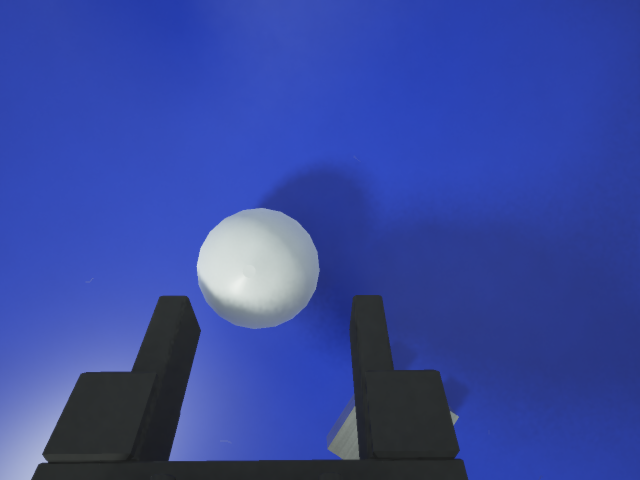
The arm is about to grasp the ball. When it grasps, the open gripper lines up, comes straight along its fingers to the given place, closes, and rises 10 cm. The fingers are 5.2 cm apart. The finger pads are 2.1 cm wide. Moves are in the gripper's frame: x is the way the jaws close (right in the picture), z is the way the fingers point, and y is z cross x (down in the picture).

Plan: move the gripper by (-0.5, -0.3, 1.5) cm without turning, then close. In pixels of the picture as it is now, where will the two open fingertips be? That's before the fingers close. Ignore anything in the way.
(190, 273) and (334, 273)

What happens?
It's held firmly, and lifts cleanly.
